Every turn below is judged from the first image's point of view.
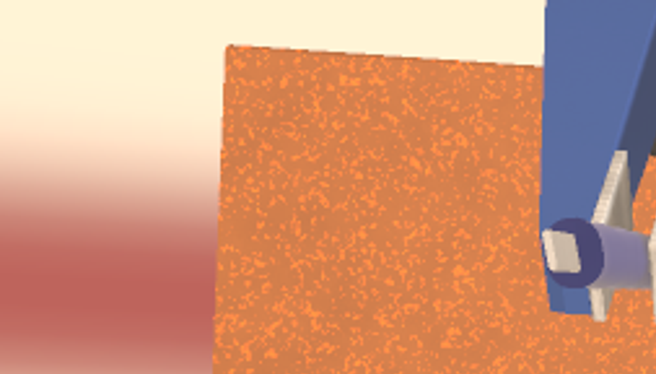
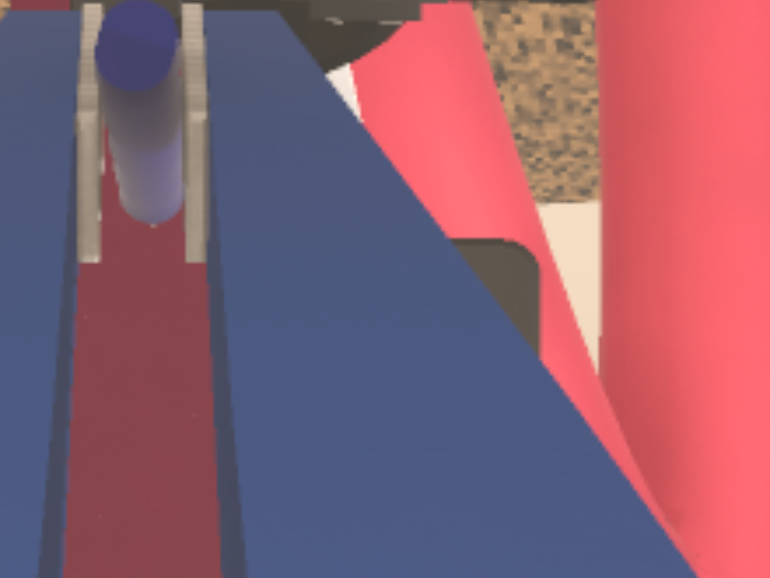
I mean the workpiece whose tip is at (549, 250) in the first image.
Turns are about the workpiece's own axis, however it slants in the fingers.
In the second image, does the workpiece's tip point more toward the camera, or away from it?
away

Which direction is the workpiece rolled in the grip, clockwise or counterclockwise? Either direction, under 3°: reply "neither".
counterclockwise

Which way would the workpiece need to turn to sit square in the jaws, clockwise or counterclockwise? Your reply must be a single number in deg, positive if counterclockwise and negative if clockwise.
-14
